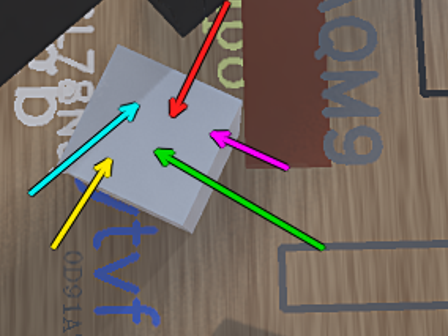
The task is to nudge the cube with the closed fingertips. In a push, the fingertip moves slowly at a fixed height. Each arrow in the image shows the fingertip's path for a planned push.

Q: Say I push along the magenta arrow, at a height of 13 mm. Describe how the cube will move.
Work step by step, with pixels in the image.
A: The push goes from (286, 167) to (213, 134).
In the image, it goes mostly left.
The center of mass is at (158, 148). Projected to the push's height, it's at (161, 153).
The push's line passes above the center of mass.
Pushing left, above the center of mass, turns it counterclockwise.
Answer: It slides, and turns counterclockwise by about 15° (seen from above).
